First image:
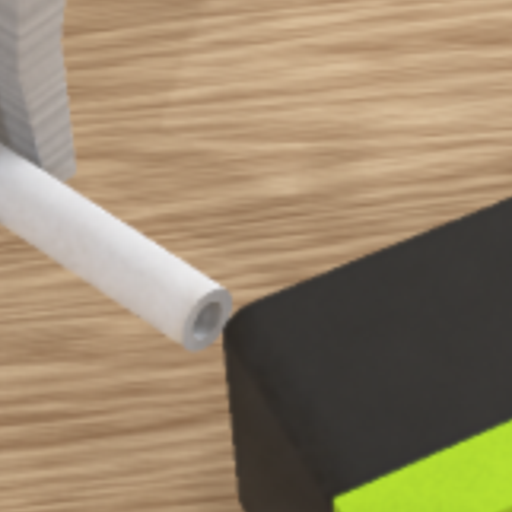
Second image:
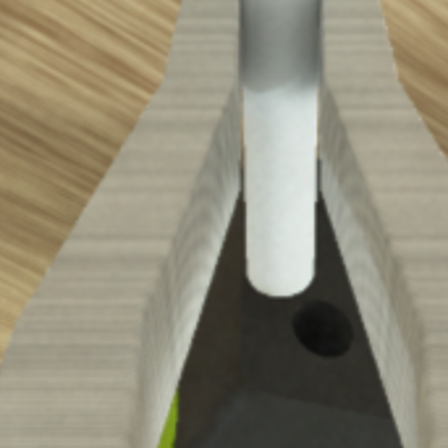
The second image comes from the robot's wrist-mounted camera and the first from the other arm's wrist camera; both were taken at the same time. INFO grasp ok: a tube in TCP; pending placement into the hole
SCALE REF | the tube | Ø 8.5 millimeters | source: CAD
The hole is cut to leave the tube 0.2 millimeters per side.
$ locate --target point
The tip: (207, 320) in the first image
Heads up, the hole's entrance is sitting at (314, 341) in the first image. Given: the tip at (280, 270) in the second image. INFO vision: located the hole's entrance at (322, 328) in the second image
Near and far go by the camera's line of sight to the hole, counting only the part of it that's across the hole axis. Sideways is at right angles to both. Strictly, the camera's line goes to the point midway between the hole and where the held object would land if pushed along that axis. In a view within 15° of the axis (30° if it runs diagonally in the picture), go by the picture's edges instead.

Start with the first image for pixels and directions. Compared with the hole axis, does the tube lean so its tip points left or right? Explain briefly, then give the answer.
Tip at (207, 320)
30 mm back along its center line: (36, 207)
If it were straight, that would be at (105, 156)
The difference has a component of 84.9 px left
At about 7.93 px/mm, that's 84.9 / 7.93 = 10.7 mm
Its tail end leans asin(10.7 / 30) = 21° that way, so its tip points right
Answer: Right

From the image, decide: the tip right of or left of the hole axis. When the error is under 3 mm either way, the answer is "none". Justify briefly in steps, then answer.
Tip at (207, 320), hole at (314, 341)
Gap along the axis ≈ 9.3 mm
Pushed straight in, it lands at (241, 374)
Its miss has a component of 80.0 px left
Scale that way ≈ 8.5 px/mm
Offset = 80.0 / 8.5 = 9.4 mm
Answer: Left
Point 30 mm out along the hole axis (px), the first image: (205, 174)
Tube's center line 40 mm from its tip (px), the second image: (280, 34)
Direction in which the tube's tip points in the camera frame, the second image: [0.00, 0.77, 0.64]
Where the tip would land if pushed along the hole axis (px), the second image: (255, 309)

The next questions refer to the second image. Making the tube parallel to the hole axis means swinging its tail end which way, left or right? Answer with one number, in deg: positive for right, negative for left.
20

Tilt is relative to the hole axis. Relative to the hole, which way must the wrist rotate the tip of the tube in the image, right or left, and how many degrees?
Left, 20 degrees
